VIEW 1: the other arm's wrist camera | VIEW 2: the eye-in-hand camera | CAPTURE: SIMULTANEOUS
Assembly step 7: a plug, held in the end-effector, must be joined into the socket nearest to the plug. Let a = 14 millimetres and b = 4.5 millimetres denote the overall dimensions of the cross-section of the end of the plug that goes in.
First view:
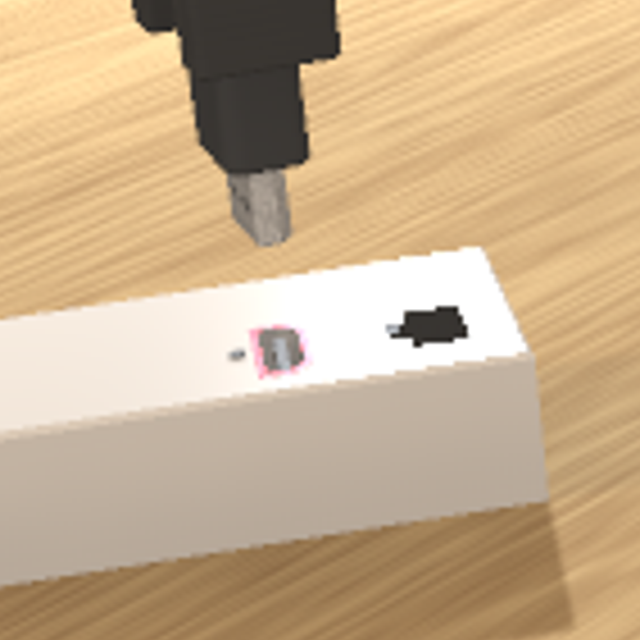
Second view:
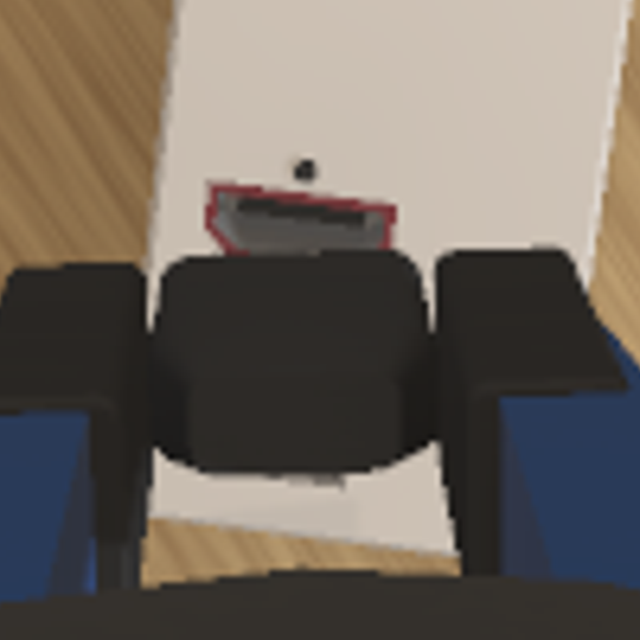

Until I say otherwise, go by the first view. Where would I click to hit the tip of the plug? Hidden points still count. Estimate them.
(264, 230)
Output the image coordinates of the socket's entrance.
(281, 349)
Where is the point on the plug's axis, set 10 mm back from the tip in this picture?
(252, 145)
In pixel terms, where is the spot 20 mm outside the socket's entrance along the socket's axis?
(258, 185)
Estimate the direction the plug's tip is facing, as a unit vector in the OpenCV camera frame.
[0.12, 0.92, 0.36]
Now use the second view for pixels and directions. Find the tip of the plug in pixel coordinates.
(290, 278)
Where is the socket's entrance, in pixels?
(298, 230)
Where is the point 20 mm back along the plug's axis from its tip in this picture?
(293, 361)
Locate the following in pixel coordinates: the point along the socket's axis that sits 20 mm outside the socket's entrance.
(286, 298)
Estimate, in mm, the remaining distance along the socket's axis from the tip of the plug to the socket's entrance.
15 mm
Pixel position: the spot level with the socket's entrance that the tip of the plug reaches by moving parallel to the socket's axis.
(299, 229)
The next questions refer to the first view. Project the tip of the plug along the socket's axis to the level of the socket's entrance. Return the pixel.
(281, 349)
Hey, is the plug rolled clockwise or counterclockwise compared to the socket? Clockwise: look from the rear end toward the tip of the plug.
Counterclockwise
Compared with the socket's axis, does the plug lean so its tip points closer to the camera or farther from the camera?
Closer
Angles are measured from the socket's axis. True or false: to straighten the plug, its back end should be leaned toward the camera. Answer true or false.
true
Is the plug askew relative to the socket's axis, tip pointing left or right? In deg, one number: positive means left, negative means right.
0
